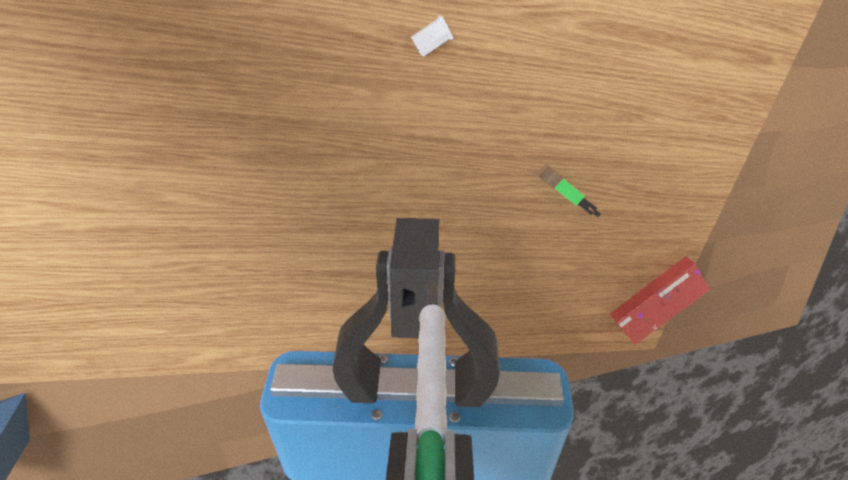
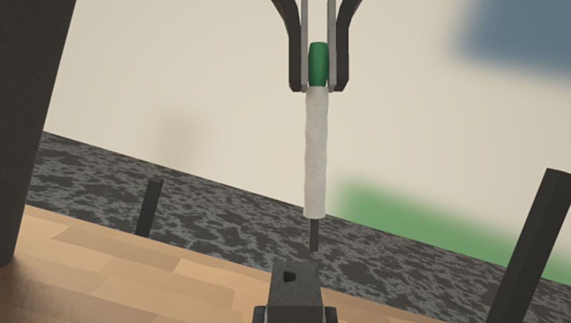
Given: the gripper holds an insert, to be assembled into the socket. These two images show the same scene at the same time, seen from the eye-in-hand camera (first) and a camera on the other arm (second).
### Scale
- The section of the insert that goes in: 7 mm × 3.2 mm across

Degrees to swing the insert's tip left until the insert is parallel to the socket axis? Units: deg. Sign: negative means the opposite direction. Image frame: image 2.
-0.7

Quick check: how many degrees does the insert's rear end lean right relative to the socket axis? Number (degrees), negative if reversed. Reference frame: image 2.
0.7

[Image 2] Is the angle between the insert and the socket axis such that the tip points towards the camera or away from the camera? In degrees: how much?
0.0°

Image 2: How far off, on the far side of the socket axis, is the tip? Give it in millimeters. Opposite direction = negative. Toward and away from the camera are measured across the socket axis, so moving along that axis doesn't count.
8

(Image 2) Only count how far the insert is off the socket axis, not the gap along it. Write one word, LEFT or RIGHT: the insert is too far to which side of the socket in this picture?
RIGHT
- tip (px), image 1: (432, 291)
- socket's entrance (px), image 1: (408, 298)
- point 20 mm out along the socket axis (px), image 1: (404, 340)
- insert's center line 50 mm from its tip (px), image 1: (431, 422)
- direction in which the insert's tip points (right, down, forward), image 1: [0.02, -0.55, 0.83]
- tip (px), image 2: (313, 248)
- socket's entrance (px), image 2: (289, 276)
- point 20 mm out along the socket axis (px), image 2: (289, 217)
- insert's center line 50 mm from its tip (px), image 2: (317, 102)
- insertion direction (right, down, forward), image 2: [0.00, 0.99, 0.15]
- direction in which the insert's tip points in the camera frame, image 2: [-0.01, 0.99, 0.15]
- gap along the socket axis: 6 mm
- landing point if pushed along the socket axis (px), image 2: (313, 265)
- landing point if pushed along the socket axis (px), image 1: (433, 279)
